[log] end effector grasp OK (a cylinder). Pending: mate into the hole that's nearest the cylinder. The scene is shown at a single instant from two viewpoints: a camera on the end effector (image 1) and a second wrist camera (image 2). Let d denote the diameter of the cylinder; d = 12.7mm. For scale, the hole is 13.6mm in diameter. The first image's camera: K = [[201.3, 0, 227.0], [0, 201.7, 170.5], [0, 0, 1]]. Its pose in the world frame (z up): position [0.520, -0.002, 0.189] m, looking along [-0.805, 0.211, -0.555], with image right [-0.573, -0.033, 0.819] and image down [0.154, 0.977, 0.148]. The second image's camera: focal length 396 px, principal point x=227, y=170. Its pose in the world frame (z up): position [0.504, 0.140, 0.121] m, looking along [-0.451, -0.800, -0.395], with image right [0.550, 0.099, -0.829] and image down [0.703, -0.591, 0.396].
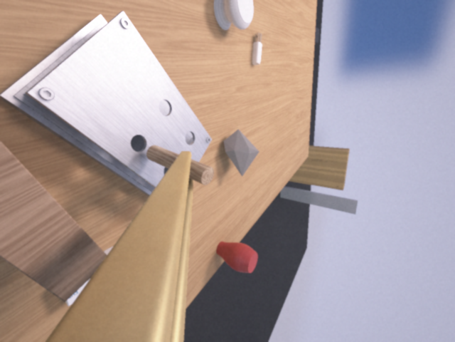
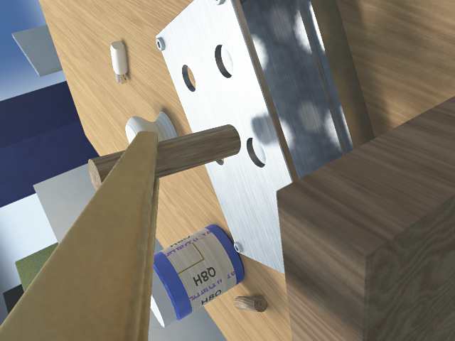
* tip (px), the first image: x=153, y=152
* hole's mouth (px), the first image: x=138, y=143
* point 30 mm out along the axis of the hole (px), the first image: x=163, y=146
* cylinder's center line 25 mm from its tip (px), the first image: x=175, y=162
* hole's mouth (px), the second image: x=255, y=152
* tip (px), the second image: x=231, y=139
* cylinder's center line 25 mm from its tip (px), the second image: x=176, y=154
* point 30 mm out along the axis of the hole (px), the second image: x=193, y=181
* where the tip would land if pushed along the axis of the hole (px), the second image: x=249, y=131
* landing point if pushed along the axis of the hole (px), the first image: x=146, y=151

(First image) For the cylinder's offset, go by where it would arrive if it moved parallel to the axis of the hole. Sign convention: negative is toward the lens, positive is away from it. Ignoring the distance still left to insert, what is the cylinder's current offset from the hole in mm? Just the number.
7.5

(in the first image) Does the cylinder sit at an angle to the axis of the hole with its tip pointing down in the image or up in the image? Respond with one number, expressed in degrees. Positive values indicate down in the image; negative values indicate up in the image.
-10

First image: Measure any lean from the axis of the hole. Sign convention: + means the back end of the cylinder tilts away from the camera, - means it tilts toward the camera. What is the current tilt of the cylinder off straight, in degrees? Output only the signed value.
+3

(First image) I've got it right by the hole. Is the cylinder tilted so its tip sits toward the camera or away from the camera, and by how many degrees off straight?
Tip toward the camera, 3°

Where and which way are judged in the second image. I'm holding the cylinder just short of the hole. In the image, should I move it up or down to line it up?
down

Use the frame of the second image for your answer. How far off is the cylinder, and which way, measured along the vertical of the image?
9.0 mm toward the top
